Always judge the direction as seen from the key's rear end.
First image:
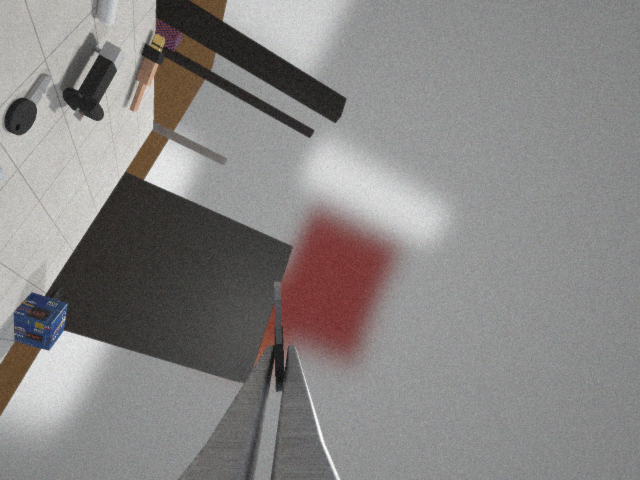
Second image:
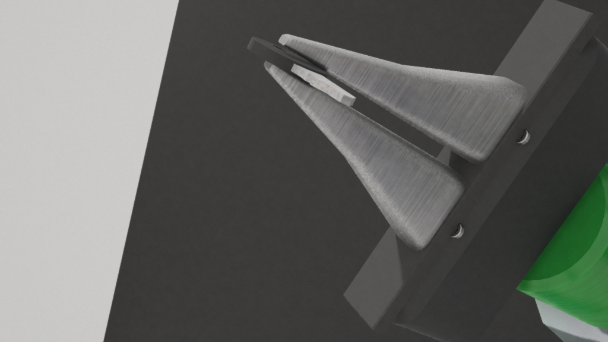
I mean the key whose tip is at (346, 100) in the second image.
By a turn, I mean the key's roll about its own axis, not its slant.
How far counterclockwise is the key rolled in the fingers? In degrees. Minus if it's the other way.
-7

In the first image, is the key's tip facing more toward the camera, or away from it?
Toward
